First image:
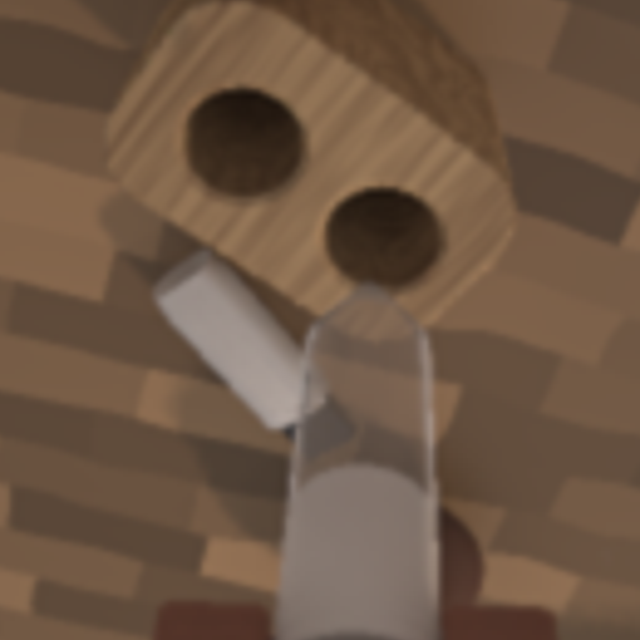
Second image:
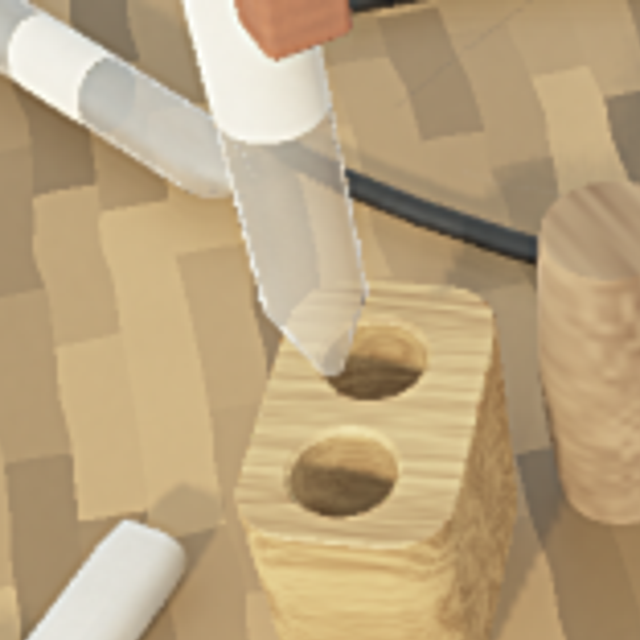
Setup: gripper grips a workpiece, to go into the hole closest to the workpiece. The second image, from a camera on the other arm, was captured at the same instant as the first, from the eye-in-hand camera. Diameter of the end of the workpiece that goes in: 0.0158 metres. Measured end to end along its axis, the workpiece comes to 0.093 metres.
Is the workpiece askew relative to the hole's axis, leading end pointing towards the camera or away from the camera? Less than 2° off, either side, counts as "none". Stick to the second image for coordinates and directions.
none
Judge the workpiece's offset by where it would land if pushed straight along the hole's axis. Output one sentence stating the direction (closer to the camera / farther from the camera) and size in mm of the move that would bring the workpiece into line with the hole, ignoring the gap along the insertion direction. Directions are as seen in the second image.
Move it 2 mm closer to the camera.
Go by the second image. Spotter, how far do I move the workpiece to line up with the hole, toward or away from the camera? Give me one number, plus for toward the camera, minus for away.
+2 mm
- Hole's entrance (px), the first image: [382, 241]
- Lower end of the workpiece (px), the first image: [368, 295]
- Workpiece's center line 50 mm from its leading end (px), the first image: [360, 549]
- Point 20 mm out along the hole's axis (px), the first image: [381, 311]
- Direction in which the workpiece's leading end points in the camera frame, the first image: [0.07, -0.68, 0.73]
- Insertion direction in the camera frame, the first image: [0.07, -0.68, 0.73]
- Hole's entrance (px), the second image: [342, 471]
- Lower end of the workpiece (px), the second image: [331, 366]
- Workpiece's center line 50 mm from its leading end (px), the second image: [264, 75]
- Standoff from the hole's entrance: 20 mm
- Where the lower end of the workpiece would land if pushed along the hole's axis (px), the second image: [351, 458]
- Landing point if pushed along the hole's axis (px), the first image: [370, 227]
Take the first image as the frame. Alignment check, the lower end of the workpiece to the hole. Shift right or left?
Right
